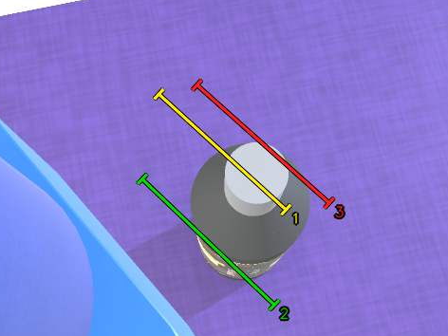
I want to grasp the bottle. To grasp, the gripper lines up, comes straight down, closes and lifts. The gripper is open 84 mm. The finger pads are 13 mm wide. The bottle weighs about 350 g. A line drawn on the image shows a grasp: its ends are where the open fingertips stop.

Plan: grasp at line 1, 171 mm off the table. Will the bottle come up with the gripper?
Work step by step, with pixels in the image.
Open fingertips: [158, 94] and [285, 209]
Way in: clear.
The fingers overlap it by 19 mm from their tips.
Width at the pads: 29 mm
Once gripped, the pads press on it head-on.
Weight: about 350 g
Center of mass: [245, 219], 1 mm horizontally from the middle of where it's gripped
The pads can hold that.
Answer: Yes
